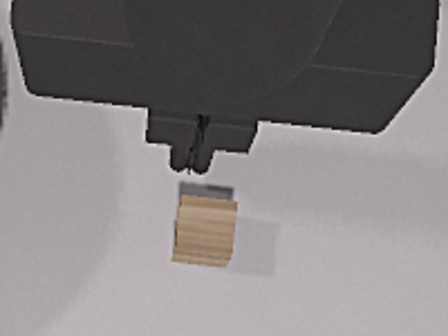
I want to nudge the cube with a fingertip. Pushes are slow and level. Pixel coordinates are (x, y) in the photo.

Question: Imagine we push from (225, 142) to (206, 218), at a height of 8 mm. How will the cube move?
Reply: It slides along with almost no turn.
